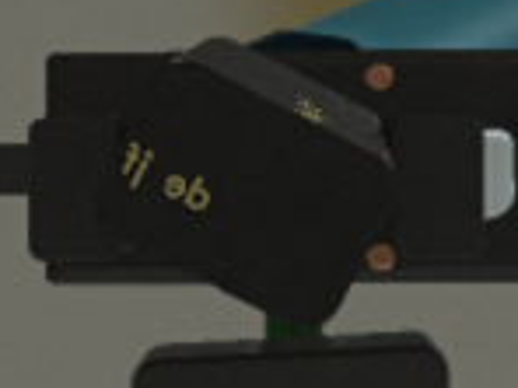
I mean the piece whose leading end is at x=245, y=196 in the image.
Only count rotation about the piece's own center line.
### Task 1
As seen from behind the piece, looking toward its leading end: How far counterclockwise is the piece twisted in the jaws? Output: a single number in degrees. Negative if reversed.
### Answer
28
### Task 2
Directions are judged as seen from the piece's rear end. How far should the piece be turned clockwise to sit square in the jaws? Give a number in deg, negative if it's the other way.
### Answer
28
